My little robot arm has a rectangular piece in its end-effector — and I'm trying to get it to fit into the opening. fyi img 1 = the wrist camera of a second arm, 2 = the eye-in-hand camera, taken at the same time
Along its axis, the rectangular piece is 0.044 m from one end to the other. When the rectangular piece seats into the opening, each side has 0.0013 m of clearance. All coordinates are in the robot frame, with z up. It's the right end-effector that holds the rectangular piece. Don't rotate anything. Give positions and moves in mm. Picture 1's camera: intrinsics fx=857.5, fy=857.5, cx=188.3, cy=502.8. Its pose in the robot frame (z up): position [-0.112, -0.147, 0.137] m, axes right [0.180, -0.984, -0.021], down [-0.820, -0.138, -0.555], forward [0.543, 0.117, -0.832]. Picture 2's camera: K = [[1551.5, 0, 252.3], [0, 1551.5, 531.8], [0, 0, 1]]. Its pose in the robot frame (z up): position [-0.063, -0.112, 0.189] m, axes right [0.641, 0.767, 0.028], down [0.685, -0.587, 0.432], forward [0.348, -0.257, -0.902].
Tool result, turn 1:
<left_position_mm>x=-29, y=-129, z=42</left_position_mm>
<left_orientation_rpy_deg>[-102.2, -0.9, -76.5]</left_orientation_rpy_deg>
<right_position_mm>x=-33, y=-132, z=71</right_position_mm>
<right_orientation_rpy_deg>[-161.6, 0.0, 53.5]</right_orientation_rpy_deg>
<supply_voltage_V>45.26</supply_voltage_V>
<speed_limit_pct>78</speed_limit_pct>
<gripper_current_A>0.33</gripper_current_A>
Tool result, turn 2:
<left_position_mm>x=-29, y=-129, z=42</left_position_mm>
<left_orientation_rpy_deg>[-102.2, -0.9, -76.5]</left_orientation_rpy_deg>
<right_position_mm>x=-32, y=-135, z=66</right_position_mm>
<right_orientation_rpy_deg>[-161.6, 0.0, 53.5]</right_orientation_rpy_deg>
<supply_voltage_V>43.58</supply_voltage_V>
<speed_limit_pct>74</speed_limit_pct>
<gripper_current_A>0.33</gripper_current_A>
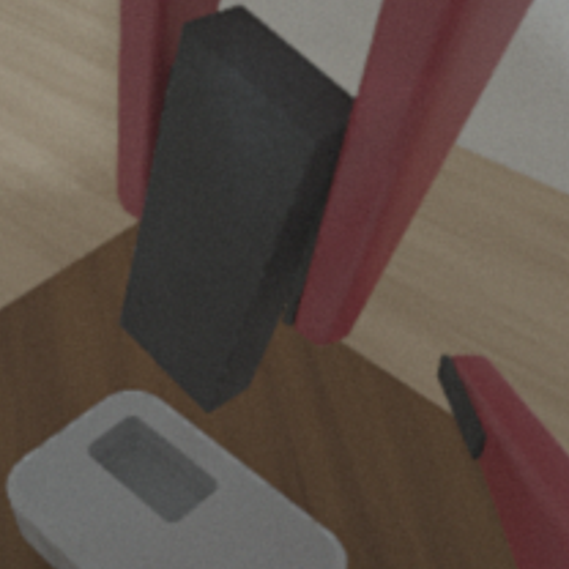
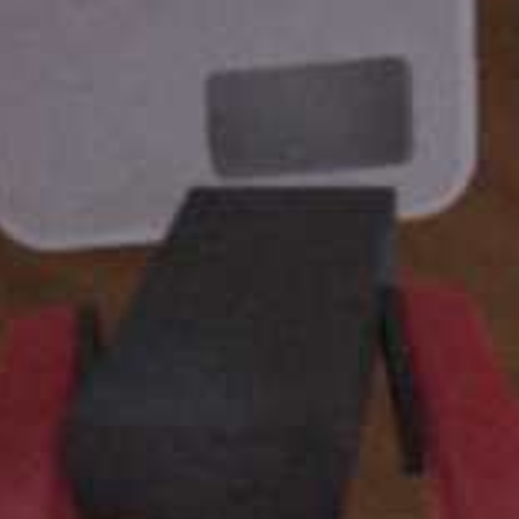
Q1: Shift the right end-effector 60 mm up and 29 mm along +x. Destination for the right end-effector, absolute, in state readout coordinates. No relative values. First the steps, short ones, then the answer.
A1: Now at x=-32, y=-135, z=66
Move by x=29, y=0, z=60
x: -32 + 29 = -3
y: -135 + 0 = -135
z: 66 + 60 = 126
=> x=-3, y=-135, z=126

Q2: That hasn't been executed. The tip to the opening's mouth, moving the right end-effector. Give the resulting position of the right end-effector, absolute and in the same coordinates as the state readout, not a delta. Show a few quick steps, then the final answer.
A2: Now at x=-32, y=-135, z=66
Move by x=-2, y=6, z=-25
x: -32 - 2 = -34
y: -135 + 6 = -129
z: 66 - 25 = 41
=> x=-34, y=-129, z=41

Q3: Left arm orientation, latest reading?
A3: [-102.2, -0.9, -76.5]
